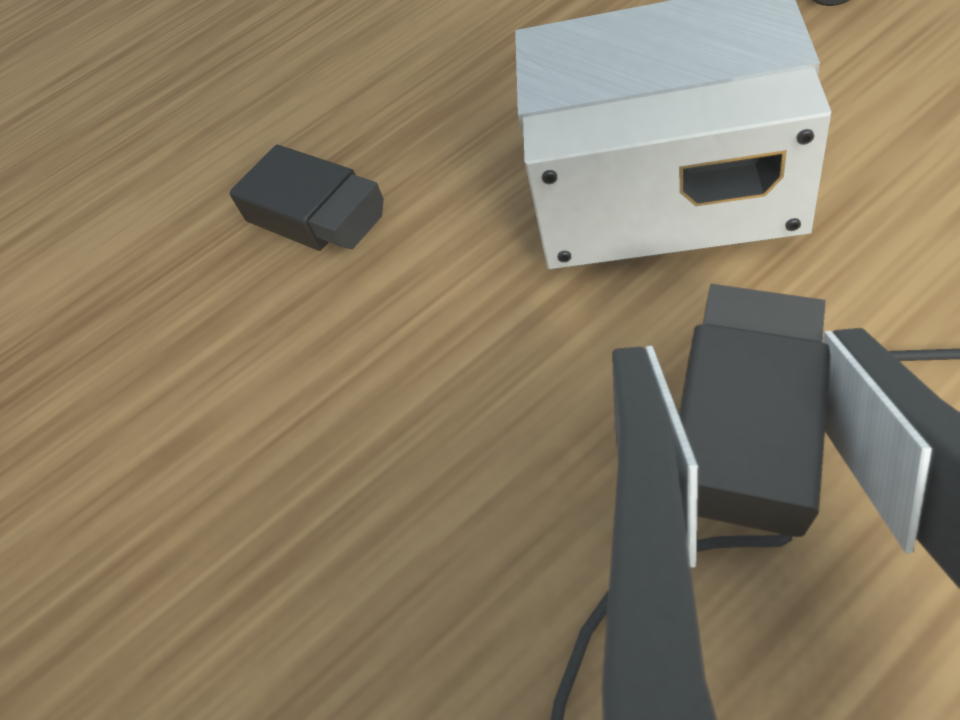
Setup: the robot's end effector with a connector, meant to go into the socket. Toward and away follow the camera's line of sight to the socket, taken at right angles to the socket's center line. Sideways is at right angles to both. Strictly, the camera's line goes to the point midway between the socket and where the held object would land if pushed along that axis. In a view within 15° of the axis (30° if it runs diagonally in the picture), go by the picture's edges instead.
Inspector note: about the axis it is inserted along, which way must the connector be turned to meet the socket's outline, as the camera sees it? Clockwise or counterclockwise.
counterclockwise
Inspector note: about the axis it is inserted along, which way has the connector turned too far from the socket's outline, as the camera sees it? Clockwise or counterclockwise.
clockwise
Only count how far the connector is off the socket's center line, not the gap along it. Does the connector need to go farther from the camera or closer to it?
Farther from the camera, by 3.7 mm.
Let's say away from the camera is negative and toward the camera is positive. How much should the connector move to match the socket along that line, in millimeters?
-3.7 mm
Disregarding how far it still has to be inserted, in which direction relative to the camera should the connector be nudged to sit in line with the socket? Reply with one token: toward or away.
away
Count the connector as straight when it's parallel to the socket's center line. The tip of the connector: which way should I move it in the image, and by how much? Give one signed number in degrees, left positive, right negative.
16°
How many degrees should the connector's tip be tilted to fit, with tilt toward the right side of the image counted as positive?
-16°
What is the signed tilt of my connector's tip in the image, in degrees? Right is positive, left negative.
16°
